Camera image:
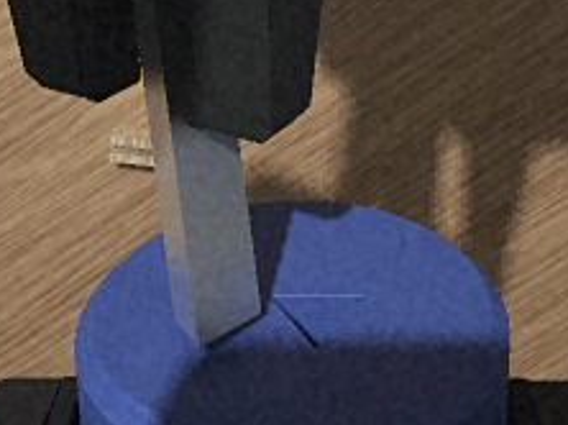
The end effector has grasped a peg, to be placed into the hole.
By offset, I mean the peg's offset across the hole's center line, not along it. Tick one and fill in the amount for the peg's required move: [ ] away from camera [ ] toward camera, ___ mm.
Away from camera, 3.1 mm
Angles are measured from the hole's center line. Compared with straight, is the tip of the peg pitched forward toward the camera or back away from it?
The tip is pitched forward toward the camera.
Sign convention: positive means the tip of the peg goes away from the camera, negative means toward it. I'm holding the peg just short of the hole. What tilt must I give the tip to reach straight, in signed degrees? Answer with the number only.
15.3
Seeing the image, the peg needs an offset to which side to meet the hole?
The right
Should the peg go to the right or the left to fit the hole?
It should go to the right.
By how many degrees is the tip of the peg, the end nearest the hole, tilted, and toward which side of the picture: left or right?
5.6° to the right
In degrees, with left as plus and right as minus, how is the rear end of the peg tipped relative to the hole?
+5.6°
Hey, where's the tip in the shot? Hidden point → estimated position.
[212, 326]
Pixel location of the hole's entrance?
[316, 311]
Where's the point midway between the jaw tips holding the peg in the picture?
[162, 104]
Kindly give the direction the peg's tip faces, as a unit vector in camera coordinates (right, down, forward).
[0.13, 0.99, 0.03]
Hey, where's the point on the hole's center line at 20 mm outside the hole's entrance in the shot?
[313, 98]
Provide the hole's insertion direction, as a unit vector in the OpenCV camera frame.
[0.01, 0.96, 0.28]
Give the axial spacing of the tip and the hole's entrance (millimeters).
1.2
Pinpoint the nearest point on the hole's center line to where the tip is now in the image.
[316, 298]
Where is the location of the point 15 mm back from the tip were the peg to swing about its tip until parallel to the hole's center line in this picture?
[204, 162]
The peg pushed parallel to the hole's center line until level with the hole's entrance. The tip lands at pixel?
[212, 338]
